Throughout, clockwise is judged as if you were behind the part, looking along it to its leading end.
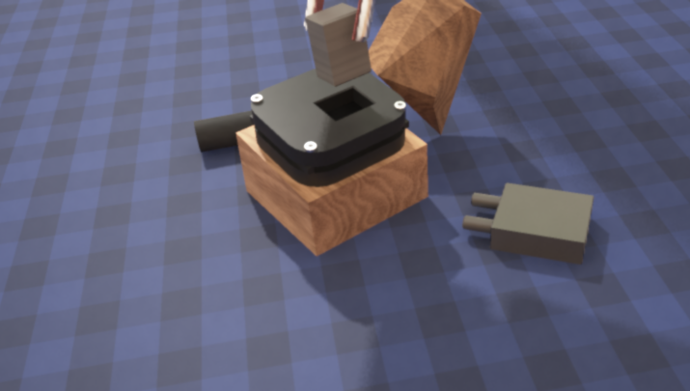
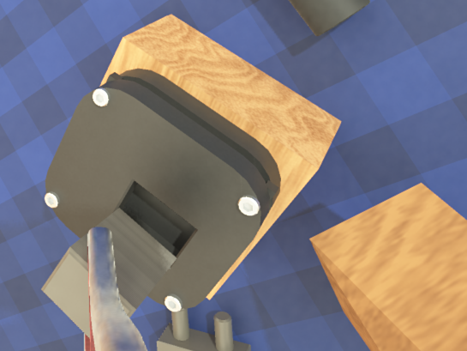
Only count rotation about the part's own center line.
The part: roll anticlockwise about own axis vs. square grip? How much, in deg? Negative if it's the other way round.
-27
